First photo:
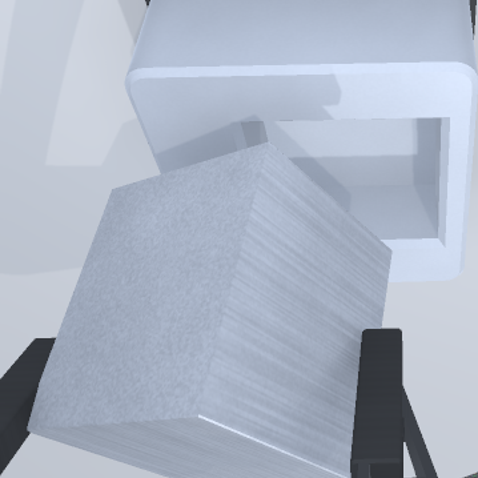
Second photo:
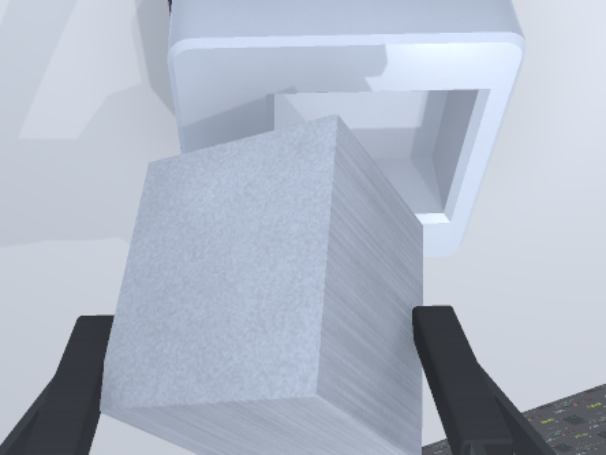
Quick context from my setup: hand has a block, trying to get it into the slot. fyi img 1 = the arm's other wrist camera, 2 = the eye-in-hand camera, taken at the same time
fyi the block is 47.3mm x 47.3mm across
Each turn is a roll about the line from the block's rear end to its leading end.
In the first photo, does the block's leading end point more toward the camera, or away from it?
away
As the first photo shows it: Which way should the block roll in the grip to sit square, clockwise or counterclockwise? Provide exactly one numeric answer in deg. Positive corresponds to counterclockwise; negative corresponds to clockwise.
-30
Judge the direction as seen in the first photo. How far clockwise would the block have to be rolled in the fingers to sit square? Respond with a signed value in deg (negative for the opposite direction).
+30
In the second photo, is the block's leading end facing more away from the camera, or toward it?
away
